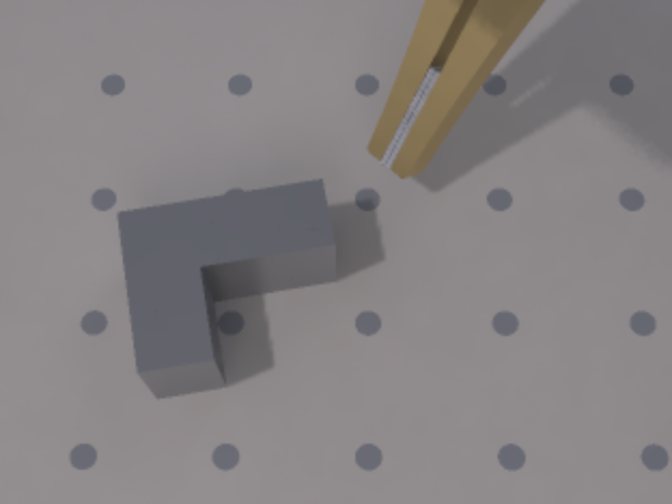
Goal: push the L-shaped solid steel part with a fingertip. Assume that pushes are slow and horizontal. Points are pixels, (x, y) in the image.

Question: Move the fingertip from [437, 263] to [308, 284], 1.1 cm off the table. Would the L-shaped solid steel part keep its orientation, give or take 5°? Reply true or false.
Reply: true
